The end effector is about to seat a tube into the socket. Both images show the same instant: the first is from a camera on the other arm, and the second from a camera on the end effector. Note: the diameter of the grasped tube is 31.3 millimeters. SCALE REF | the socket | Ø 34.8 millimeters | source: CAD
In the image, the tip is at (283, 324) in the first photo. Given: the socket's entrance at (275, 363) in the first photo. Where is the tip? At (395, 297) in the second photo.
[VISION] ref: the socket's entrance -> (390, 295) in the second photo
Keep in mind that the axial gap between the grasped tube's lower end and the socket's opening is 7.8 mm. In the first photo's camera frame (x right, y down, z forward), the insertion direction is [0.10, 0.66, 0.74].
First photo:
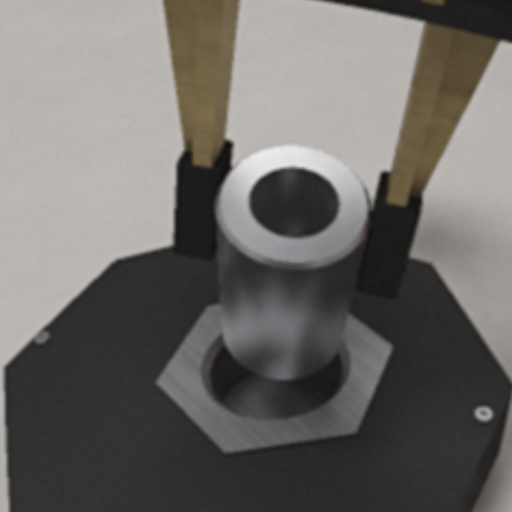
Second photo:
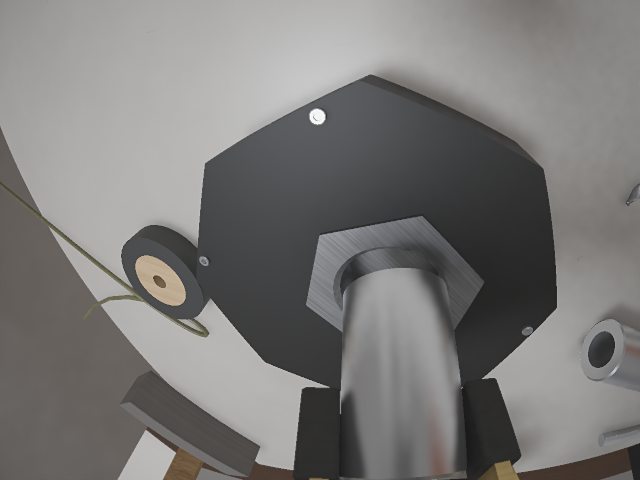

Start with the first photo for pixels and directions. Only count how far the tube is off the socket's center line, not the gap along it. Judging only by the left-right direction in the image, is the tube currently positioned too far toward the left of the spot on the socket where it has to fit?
No
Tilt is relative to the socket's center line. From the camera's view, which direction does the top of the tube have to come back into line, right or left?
Left
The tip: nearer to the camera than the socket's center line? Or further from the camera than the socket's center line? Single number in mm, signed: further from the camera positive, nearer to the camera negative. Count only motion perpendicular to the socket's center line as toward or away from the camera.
+6.1
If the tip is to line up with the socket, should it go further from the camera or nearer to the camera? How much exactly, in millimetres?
nearer, 6.1 mm
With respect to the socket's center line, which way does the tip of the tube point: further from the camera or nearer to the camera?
further
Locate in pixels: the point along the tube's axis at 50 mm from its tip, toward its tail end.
(293, 205)
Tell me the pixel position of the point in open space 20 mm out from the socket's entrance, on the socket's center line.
(268, 304)
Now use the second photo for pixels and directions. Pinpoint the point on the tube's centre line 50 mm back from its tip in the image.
(402, 472)
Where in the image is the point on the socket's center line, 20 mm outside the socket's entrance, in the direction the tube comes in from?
(384, 342)
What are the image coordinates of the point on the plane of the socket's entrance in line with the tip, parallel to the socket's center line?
(396, 280)
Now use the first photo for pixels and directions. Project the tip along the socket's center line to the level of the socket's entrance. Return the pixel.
(285, 346)
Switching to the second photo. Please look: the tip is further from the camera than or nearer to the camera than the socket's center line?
nearer
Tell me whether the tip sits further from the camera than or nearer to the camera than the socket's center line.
nearer
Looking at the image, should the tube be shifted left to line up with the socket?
Yes
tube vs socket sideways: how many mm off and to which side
1.6 mm, right
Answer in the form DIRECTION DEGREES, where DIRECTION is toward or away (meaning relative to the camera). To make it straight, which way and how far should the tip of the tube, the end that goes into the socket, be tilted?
away 18.6
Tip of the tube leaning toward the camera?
Yes
